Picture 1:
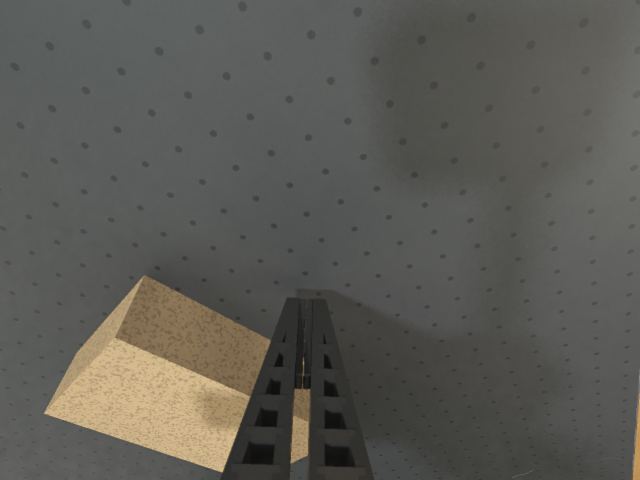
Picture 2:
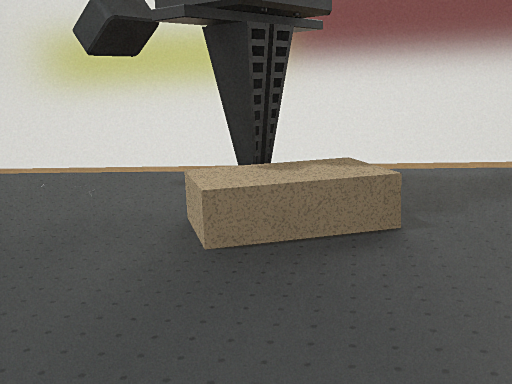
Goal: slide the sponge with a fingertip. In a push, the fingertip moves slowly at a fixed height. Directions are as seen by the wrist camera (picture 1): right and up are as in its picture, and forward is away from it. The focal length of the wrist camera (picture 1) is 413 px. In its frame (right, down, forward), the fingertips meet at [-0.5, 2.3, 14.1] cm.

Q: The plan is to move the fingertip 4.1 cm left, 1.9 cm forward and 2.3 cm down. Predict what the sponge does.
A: It slides, and turns counterclockwise by about 20° (seen from above).

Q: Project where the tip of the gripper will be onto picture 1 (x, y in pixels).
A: [201, 356]

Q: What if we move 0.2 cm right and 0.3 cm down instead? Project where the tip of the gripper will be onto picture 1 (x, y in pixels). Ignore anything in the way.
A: [312, 314]

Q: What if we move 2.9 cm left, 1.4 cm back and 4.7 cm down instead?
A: [210, 466]

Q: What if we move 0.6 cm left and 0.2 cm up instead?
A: [288, 299]
